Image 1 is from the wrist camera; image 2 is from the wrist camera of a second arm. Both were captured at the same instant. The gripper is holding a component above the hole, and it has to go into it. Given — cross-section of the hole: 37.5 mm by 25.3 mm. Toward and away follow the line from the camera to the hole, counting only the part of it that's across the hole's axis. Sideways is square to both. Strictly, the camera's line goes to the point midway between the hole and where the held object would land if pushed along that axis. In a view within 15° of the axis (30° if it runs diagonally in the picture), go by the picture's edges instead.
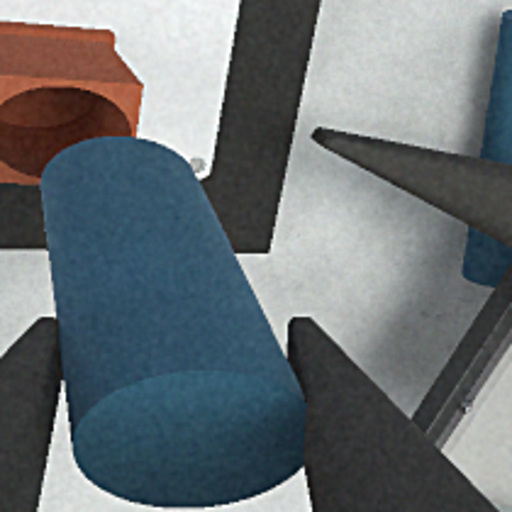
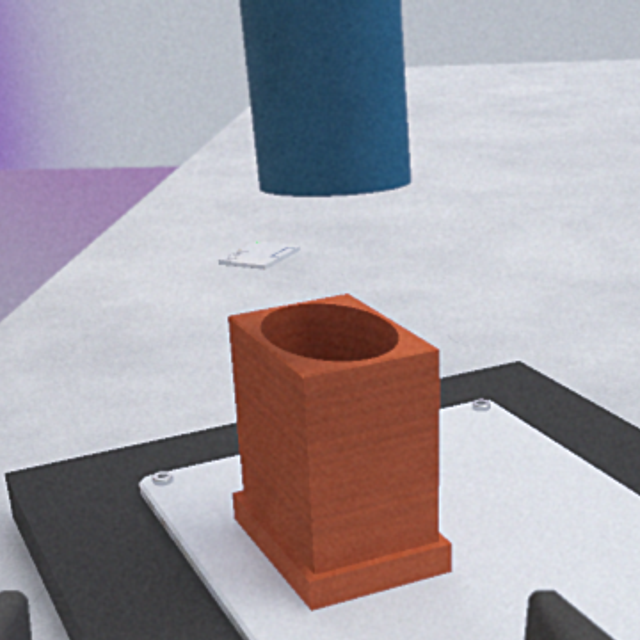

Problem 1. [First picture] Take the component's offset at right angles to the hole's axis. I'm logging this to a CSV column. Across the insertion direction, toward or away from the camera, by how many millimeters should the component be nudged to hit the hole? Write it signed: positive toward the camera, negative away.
6
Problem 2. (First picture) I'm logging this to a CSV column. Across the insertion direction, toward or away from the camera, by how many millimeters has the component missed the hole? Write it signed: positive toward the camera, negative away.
-6
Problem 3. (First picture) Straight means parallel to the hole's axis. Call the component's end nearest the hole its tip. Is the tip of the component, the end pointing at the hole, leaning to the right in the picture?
Yes
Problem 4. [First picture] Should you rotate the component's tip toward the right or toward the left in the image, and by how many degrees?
Toward the left, 5.3°
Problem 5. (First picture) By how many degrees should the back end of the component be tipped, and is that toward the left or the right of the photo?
5.3°, toward the right.
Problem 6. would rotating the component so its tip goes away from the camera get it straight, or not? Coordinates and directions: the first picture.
no
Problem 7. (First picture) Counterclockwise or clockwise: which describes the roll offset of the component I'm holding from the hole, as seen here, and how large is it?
Counterclockwise, 2.0°.
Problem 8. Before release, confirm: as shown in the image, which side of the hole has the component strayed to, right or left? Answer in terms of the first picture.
Right
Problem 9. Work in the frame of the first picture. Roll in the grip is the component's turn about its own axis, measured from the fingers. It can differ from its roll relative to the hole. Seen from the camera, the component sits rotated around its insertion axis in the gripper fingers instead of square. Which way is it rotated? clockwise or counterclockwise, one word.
clockwise
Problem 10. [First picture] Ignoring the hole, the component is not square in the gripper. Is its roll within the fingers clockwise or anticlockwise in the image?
Clockwise
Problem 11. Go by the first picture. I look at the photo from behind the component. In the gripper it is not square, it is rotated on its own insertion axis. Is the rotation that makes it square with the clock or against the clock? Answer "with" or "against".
against
